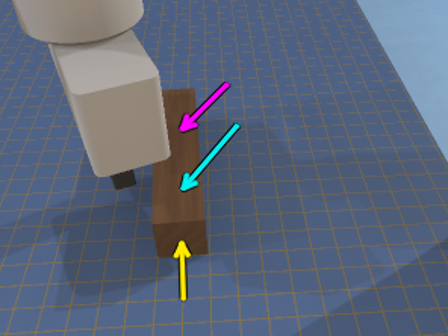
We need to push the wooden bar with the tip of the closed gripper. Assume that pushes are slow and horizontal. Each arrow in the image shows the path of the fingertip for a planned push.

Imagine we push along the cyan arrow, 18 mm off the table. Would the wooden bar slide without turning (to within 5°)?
No.
